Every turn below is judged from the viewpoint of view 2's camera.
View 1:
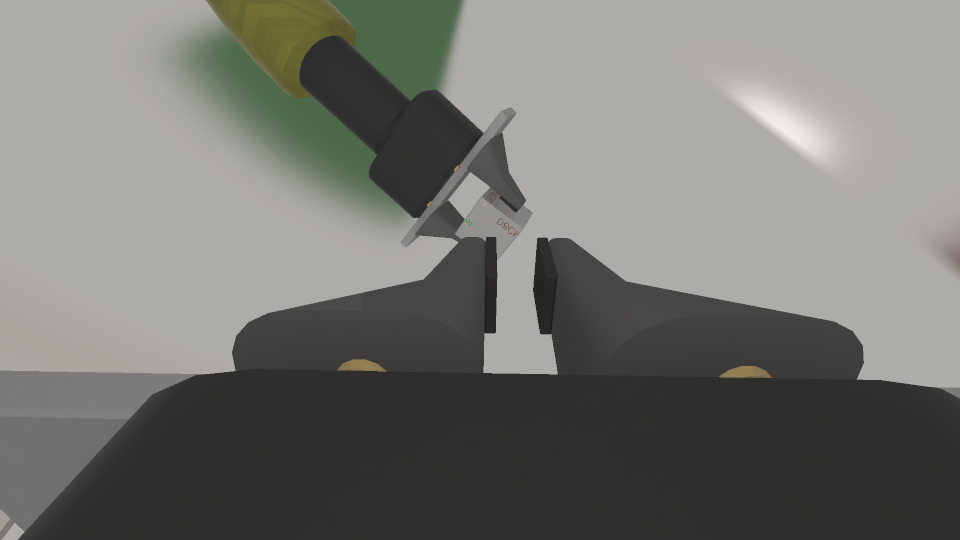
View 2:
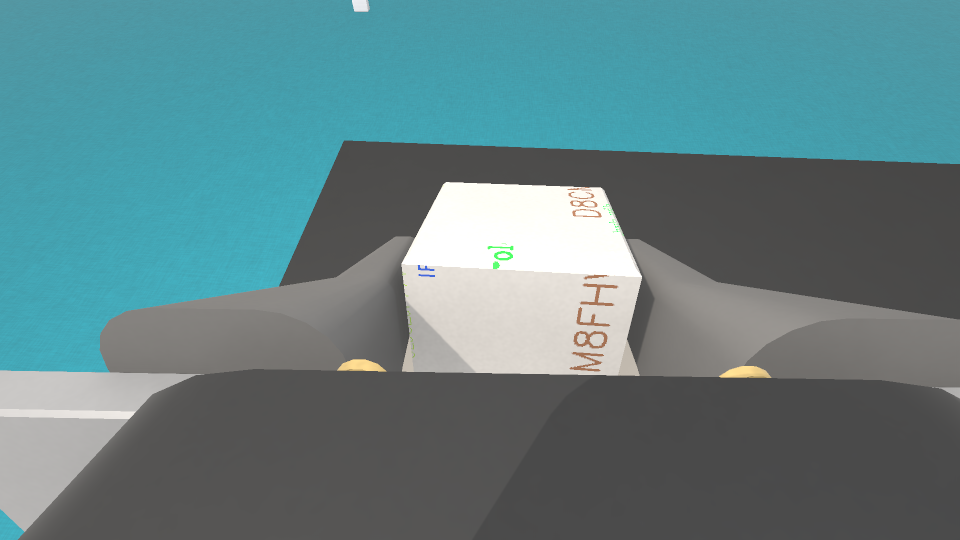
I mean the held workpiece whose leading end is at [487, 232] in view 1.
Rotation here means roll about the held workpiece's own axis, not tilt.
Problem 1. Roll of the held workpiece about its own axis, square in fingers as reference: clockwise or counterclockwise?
clockwise
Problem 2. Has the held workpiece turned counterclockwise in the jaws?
no
